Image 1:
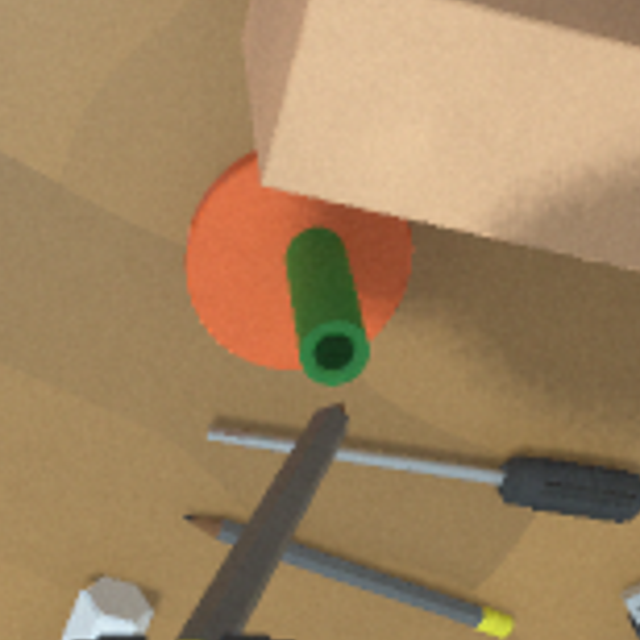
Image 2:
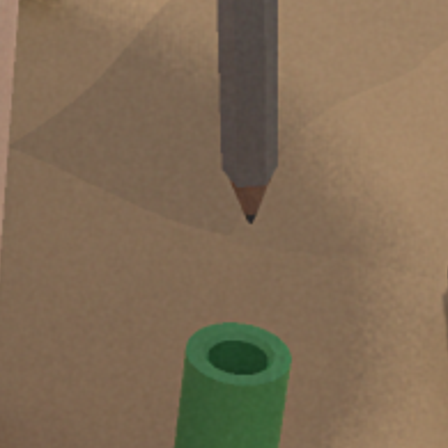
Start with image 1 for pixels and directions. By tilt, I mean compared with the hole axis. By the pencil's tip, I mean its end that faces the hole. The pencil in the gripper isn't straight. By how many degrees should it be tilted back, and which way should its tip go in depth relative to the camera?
14°, tip toward the camera
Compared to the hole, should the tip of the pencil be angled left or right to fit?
Left.
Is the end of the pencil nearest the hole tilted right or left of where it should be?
right
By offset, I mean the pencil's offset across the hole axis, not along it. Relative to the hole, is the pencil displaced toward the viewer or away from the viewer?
Toward the viewer
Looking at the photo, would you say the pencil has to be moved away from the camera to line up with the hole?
Yes
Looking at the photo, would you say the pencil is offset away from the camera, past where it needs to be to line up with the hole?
No
